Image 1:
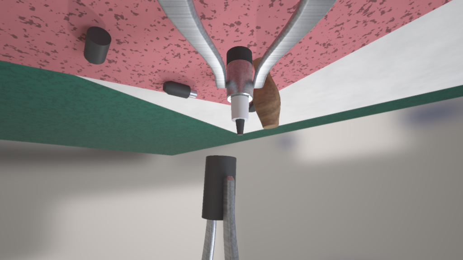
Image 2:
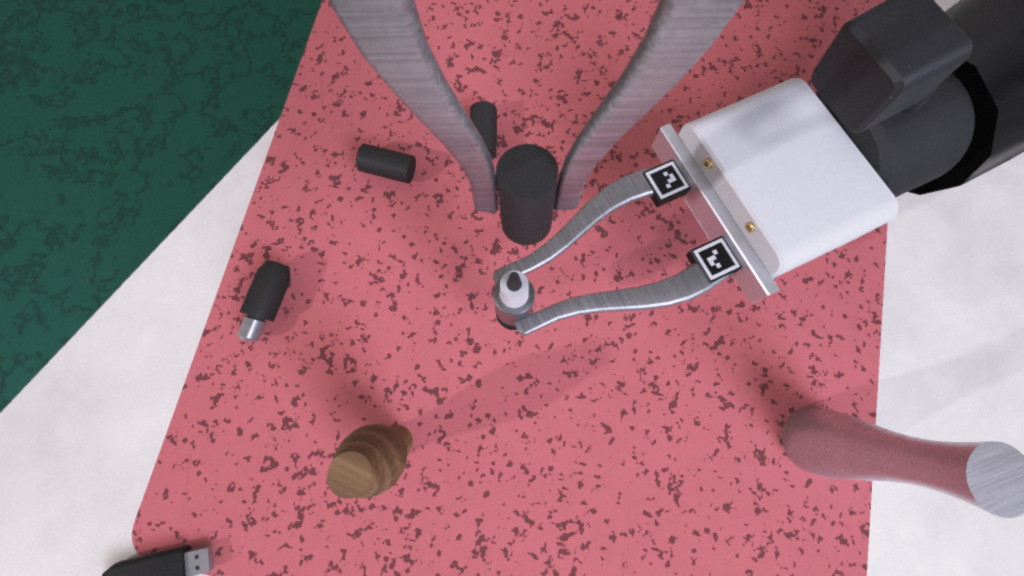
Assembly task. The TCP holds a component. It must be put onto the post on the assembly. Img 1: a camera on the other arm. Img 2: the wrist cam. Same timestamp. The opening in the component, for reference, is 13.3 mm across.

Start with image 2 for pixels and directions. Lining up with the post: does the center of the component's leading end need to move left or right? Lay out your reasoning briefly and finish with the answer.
Leading end at [526, 222], post at [514, 276]
Gap along the axis ≈ 15.5 mm
Pushed straight on, it lands at [525, 239]
Its miss has a component of 9.6 px right
Scale that way ≈ 2.69 px/mm
Offset = 9.6 / 2.69 = 3.6 mm
So: left

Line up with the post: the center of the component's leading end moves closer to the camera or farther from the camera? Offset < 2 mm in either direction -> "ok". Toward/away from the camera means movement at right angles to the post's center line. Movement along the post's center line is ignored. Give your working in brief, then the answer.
Image 2: leading end at [526, 222], post at [514, 276]
Image 1: leading end at [221, 157], post at [240, 134]
Let g be the gap along the axis, d the offset away from image 2's camera, and s the offset to the right in image 2
s ≈ 3.6 mm
In image 2 it looks 18.5 mm out along the axis: 0.3 g + 0.95 d - 0.03 s = 18.5
In image 1 it looks 12.7 mm out along the axis: 0.97 g - 0.12 d - 0.2 s = 12.7
Solving: g = 15.6 mm, d = 14.6 mm
So: closer
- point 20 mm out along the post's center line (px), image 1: [240, 166]
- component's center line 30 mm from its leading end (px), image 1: [218, 213]
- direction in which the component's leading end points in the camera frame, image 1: [0.04, -0.97, 0.25]
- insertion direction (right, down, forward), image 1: [0.00, -0.97, 0.26]
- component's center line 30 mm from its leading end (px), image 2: [527, 174]
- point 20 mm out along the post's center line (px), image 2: [514, 257]
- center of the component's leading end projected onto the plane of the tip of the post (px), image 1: [221, 130]

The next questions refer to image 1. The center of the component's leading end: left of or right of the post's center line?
left

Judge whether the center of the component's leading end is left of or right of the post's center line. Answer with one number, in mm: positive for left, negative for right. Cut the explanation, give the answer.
+11.4

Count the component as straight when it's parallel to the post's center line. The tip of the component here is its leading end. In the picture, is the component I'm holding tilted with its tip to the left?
No
